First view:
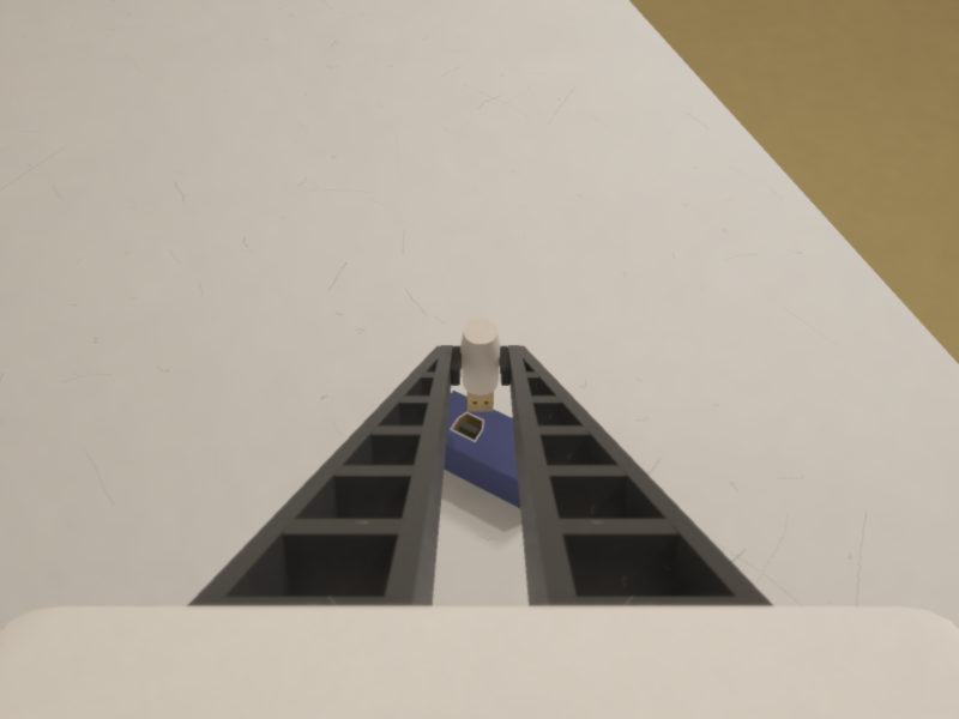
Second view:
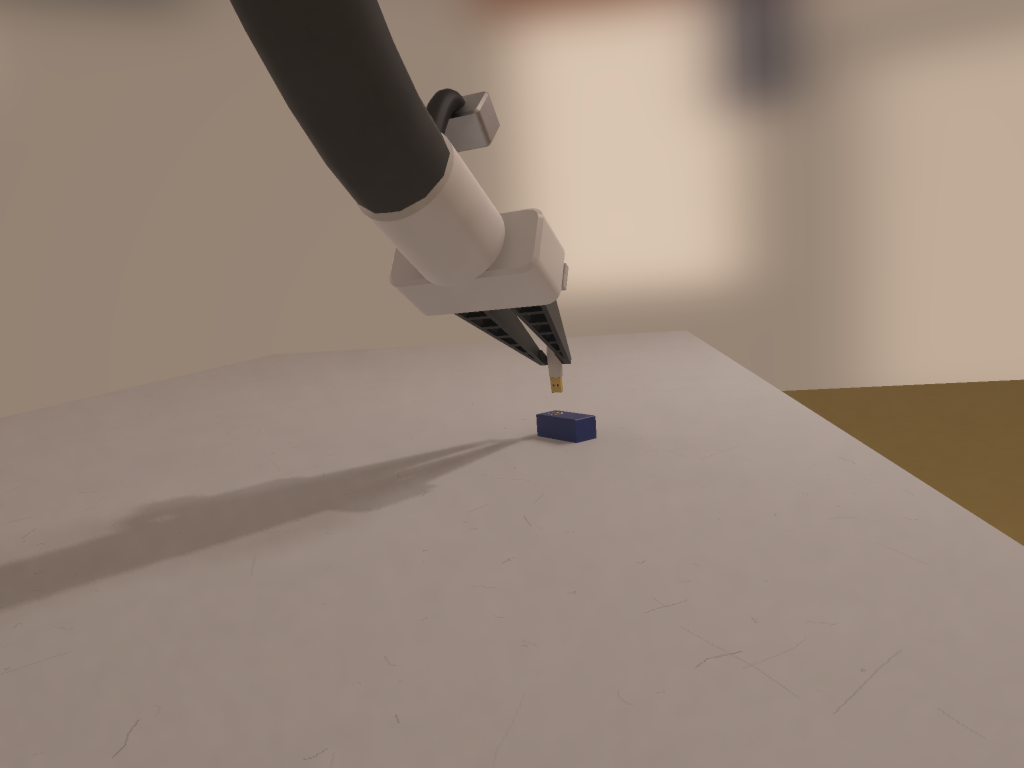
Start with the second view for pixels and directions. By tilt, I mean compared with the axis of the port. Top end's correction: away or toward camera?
away
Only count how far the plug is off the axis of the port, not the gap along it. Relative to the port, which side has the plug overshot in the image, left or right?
Right
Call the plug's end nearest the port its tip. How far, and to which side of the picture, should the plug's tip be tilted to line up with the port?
3.1° to the left
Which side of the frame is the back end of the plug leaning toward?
Left
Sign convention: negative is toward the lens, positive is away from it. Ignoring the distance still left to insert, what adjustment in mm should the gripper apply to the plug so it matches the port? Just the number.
3
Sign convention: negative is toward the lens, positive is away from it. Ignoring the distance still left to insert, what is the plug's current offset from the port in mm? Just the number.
-3
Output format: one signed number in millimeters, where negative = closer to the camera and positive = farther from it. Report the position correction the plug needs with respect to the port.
3
